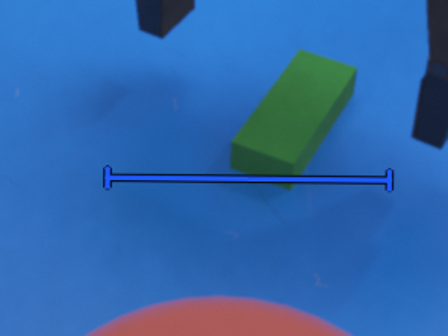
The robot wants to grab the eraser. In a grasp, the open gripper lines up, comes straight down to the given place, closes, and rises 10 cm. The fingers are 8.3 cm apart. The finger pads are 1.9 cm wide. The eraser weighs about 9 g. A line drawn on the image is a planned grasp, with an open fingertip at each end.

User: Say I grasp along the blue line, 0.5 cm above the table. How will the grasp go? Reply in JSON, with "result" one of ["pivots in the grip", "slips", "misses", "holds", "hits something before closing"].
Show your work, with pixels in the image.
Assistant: Open fingertips: [107, 177] and [389, 180]
Way in: clear.
The fingers overlap it by 0.6 cm from their tips.
They meet a corner or a slope.
That's too steep for friction to hold.
Answer: {"result": "slips"}
